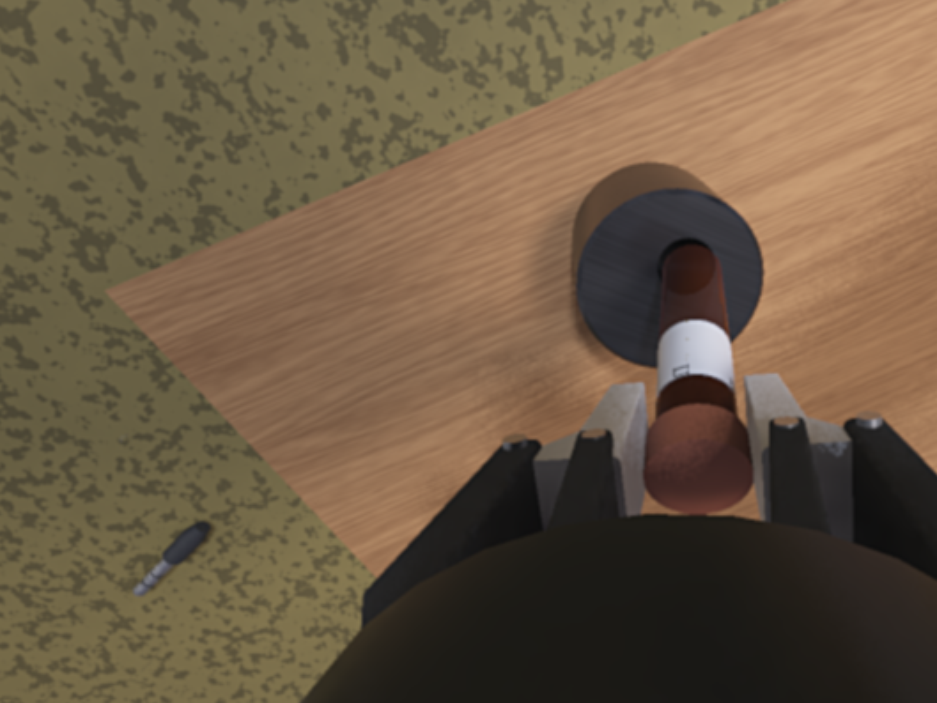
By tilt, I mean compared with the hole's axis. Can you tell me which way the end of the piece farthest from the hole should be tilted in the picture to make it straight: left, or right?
Right
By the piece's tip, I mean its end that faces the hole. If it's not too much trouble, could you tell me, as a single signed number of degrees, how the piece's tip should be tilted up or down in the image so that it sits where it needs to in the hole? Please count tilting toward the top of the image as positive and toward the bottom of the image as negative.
-10°
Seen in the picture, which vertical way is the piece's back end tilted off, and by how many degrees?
Down, 10°
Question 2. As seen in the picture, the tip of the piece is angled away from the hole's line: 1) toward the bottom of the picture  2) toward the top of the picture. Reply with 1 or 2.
2
